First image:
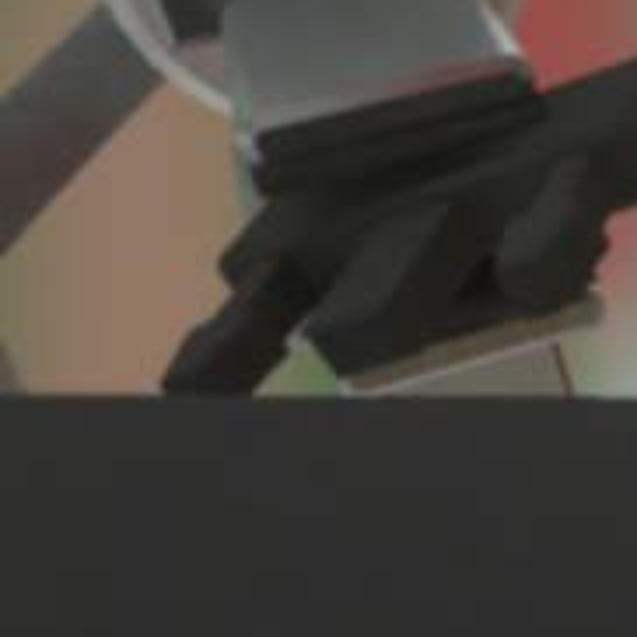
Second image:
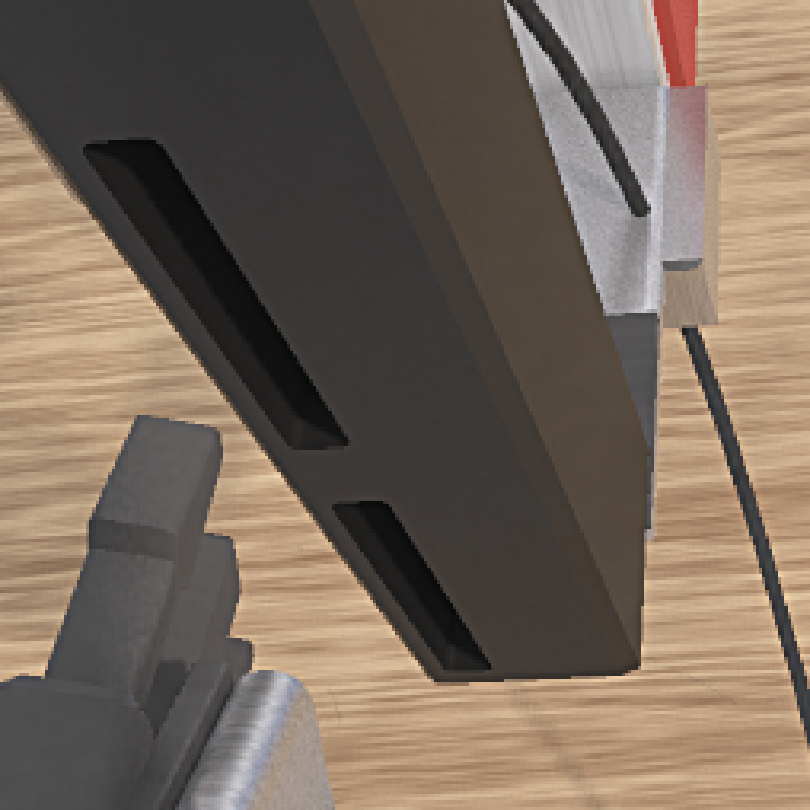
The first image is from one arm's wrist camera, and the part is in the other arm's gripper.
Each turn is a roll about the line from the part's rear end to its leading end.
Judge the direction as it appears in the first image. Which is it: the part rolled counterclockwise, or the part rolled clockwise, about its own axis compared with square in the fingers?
counterclockwise

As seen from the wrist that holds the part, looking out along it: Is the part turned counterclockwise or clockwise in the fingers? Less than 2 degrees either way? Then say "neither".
clockwise

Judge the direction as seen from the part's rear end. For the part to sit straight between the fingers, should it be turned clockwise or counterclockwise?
counterclockwise

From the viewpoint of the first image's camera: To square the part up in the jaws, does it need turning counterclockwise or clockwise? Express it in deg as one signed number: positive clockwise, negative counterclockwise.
12.8
